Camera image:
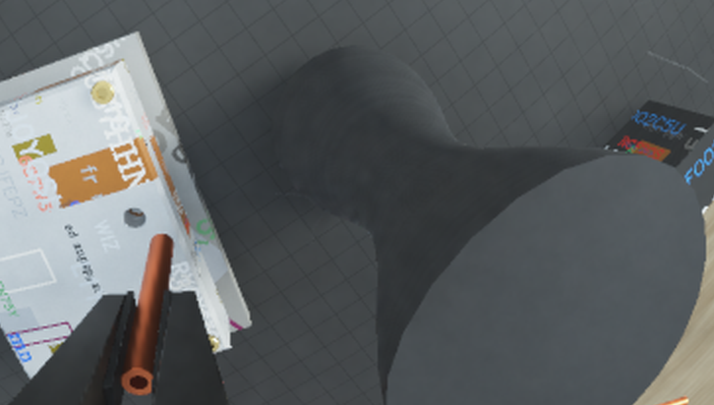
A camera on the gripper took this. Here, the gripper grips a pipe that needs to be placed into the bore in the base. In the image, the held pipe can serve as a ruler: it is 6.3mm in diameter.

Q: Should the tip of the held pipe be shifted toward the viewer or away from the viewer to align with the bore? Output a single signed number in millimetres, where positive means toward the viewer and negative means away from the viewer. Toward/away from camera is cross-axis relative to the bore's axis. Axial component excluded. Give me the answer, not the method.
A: -2.7
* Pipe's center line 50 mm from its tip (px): [143, 353]
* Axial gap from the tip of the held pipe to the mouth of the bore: 19.0 mm
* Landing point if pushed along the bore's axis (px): [166, 216]
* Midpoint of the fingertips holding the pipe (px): [151, 305]
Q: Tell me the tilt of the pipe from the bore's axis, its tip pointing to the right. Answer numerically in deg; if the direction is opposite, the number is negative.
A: 0
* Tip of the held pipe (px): [162, 244]
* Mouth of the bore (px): [134, 218]
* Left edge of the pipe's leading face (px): [150, 241]
